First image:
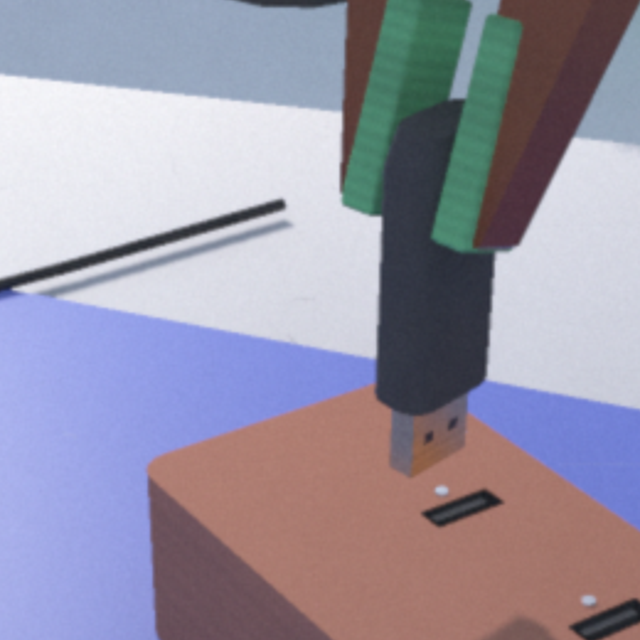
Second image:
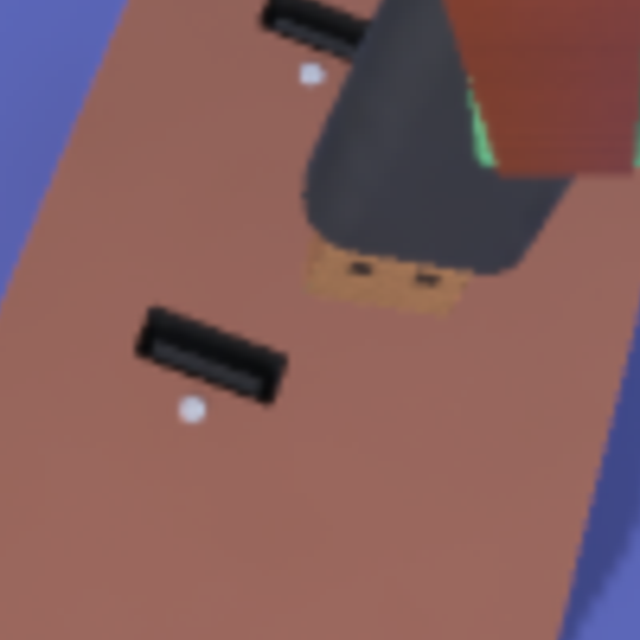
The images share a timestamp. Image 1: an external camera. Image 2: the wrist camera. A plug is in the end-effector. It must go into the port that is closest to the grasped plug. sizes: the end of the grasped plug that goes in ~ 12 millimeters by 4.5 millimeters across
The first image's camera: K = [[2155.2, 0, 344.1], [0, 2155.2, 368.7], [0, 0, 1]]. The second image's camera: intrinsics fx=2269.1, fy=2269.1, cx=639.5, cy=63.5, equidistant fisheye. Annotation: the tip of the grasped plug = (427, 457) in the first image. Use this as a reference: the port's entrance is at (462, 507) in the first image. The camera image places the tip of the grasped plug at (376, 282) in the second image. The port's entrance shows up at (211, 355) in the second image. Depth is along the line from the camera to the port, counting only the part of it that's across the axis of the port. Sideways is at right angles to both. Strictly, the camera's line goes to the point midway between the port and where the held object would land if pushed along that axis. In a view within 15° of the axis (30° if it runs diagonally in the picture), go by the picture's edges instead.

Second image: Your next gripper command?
Swing the plug's rear end 3 degrees nearer to the camera, pivoting on its tip. Turn it 13 degrees clockwise, as seen from its rear end. Move the plug 9.4 mm to the left and 5.6 mm nearer to the camera. Then guide it straight in.
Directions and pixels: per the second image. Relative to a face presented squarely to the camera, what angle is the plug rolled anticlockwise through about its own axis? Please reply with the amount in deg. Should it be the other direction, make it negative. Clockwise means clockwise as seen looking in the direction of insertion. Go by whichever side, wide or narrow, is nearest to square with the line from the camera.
+22
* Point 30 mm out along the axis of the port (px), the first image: (467, 334)
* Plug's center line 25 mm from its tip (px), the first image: (435, 307)
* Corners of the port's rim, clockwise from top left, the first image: (418, 512), (485, 487), (506, 502), (438, 528)
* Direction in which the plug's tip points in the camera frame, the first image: [-0.03, 0.85, 0.52]
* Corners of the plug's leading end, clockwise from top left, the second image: (305, 245), (448, 270), (447, 318), (302, 295)
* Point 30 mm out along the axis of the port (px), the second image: (282, 196)
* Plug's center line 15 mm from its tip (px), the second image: (426, 190)
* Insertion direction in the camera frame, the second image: [-0.34, 0.50, 0.80]
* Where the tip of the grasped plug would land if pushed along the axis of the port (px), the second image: (336, 353)
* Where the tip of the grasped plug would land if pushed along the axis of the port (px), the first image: (425, 541)
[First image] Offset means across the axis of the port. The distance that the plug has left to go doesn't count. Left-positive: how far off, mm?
5.4 mm
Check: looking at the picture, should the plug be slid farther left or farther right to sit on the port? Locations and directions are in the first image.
Farther right
